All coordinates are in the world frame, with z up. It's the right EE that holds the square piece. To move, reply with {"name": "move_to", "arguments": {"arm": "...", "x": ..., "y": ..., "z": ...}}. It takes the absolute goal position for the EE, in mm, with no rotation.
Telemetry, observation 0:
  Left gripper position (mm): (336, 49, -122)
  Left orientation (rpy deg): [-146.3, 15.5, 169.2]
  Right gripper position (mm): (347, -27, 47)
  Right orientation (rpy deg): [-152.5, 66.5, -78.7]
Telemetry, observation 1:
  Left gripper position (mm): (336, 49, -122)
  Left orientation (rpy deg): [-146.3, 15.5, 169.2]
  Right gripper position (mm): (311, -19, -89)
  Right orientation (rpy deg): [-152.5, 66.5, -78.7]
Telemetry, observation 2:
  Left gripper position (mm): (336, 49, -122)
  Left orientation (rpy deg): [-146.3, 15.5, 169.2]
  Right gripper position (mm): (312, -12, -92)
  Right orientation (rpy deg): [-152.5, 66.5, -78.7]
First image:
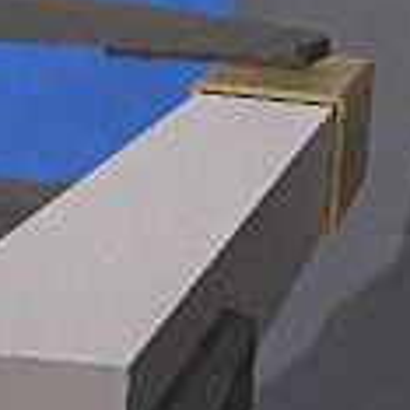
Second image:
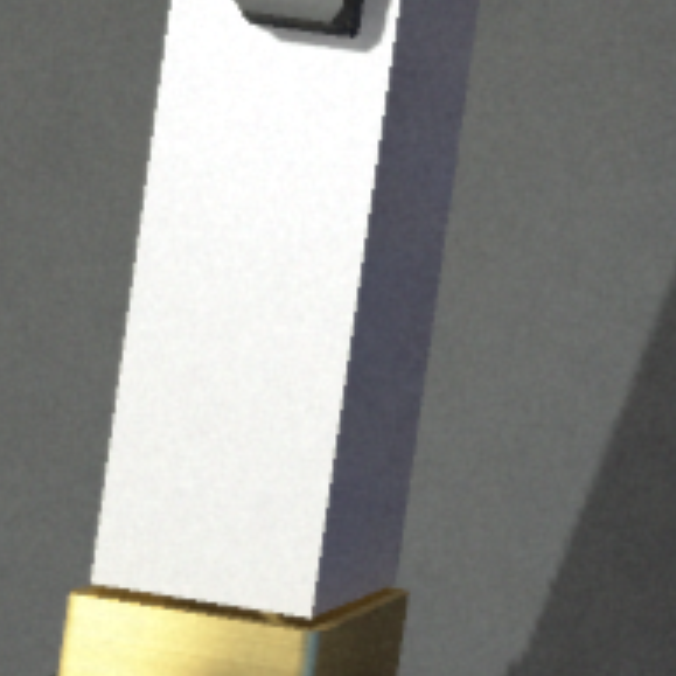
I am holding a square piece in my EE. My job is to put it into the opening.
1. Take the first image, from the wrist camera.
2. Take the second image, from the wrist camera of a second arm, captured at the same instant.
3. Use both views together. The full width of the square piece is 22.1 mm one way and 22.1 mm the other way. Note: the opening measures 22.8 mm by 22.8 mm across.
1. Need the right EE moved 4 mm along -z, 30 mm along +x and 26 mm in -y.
{"name": "move_to", "arguments": {"arm": "right", "x": 342, "y": -38, "z": -96}}
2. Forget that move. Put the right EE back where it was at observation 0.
{"name": "move_to", "arguments": {"arm": "right", "x": 347, "y": -27, "z": 47}}
